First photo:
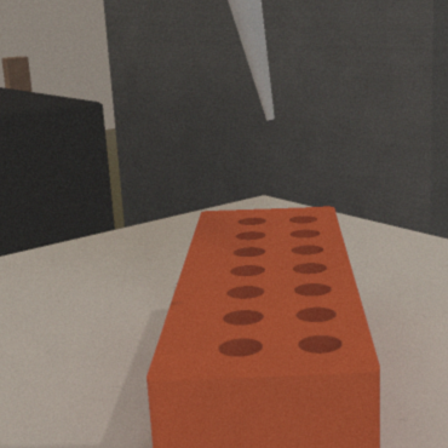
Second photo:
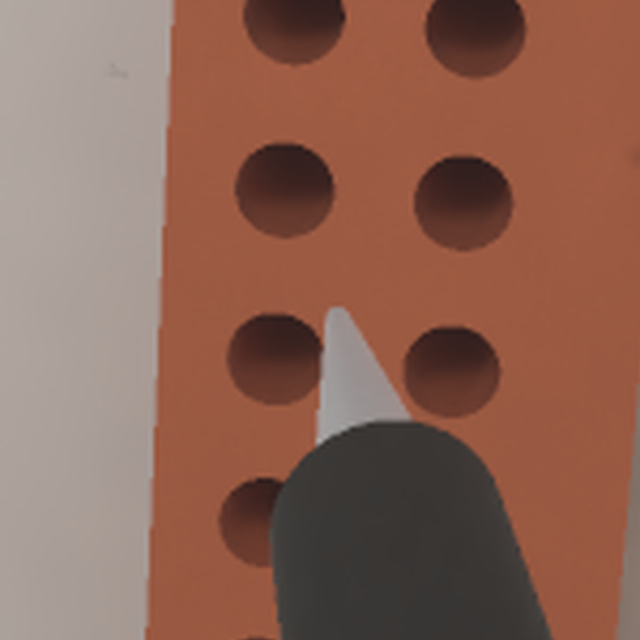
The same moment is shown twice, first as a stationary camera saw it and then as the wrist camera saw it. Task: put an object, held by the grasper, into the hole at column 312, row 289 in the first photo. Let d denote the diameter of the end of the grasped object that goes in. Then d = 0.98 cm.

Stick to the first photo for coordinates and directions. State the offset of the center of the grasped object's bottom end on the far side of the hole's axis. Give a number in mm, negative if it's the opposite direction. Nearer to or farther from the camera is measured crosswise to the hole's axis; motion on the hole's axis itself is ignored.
-4.2
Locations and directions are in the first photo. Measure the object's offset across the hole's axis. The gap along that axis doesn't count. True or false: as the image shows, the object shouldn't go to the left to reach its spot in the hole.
True
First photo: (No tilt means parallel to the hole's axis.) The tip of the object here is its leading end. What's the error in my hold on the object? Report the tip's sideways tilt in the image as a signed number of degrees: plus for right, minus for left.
9.9°
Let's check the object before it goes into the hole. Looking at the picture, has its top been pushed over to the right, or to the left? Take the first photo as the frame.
Left
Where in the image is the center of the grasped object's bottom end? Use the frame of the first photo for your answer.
[270, 119]
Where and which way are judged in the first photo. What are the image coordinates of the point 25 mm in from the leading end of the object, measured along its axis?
[249, 19]
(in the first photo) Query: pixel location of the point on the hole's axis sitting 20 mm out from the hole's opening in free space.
[311, 219]
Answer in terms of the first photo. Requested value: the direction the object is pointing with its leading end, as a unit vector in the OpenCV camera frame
[0.19, 0.93, 0.30]
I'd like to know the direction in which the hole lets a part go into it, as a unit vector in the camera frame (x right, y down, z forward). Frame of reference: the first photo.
[0.02, 0.96, 0.29]
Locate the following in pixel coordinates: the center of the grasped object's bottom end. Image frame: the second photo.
[337, 318]
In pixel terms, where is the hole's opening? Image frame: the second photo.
[284, 190]
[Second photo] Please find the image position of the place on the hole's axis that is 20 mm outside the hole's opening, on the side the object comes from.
[259, 250]
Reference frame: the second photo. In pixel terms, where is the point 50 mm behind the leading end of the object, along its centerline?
[403, 596]
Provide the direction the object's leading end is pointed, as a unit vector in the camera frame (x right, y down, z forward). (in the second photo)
[-0.17, -0.20, 0.96]
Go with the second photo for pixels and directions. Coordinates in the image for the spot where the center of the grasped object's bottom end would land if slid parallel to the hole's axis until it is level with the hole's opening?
[381, 159]
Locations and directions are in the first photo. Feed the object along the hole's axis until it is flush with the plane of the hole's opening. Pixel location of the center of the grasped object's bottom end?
[277, 296]
